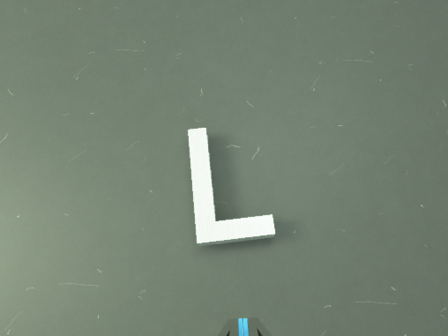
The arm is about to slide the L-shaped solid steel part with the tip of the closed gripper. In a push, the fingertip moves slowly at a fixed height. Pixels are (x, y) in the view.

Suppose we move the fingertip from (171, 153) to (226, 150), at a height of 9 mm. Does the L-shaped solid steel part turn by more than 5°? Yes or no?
Yes
